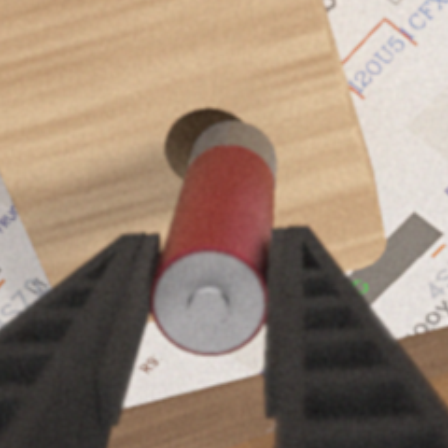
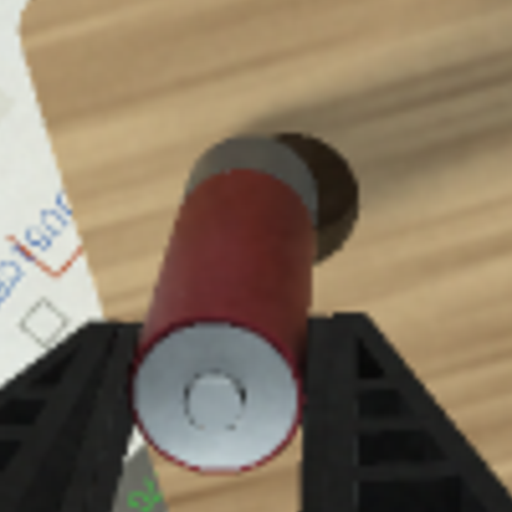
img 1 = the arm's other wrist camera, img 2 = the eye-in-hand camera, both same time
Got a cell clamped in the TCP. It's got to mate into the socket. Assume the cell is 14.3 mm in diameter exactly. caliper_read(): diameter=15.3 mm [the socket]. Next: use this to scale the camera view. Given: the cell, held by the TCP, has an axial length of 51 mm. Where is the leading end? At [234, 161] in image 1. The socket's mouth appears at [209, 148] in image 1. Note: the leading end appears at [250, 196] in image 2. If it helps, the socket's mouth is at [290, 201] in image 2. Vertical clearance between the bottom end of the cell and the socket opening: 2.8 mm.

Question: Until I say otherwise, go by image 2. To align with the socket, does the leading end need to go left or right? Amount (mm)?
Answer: 4 mm right

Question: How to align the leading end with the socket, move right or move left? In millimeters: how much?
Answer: 4 mm right

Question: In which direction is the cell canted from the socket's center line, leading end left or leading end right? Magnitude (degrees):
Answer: 1° left

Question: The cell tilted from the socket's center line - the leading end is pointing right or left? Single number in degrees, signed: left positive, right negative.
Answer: 1

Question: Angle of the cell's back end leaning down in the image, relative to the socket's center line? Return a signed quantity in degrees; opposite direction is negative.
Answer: 9

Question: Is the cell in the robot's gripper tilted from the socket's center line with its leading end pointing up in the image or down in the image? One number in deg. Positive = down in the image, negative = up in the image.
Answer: -9

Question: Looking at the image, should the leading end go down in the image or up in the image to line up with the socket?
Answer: Down
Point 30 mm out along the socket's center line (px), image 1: [197, 249]
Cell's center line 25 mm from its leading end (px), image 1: [223, 220]
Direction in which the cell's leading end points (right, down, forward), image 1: [-0.02, -0.20, 0.98]
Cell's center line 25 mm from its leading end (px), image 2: [235, 282]
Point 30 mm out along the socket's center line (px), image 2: [273, 255]
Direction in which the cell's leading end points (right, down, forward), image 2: [-0.02, -0.20, 0.98]
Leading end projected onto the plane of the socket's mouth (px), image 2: [252, 192]
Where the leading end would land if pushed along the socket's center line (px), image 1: [234, 153]
